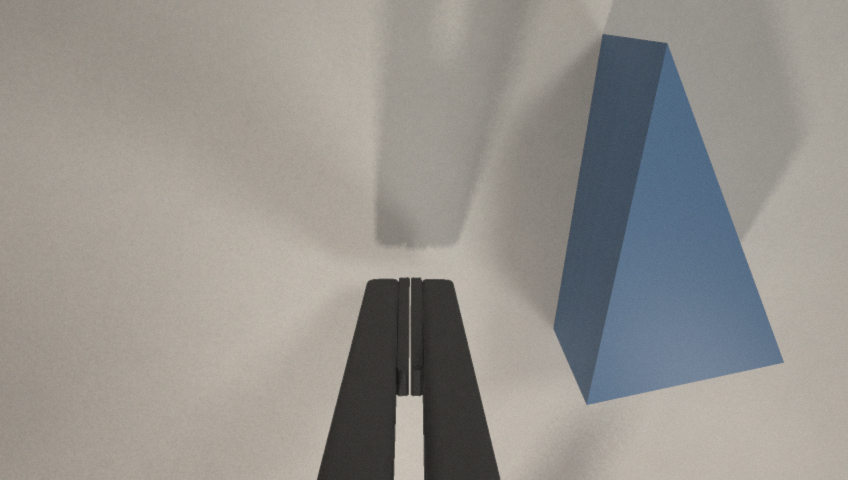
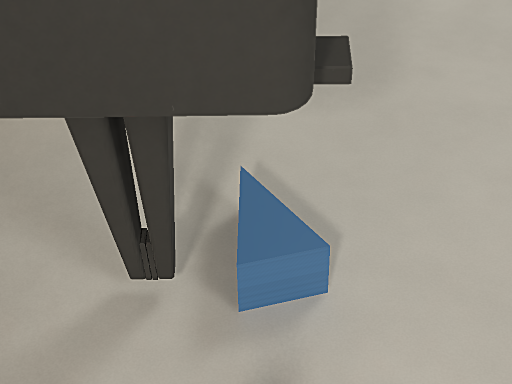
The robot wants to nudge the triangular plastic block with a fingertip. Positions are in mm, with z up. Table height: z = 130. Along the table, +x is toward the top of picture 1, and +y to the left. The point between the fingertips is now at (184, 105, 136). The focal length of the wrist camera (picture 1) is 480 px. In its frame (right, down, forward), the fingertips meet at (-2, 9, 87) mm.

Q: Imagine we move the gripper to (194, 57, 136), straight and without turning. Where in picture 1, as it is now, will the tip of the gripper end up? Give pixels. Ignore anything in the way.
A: (682, 236)

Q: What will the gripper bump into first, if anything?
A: The triangular plastic block
